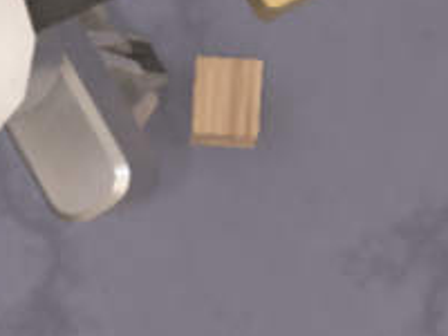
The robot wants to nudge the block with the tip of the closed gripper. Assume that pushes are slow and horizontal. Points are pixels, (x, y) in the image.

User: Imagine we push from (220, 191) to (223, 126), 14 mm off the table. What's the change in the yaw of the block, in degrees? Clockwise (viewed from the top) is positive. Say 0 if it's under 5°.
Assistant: 0
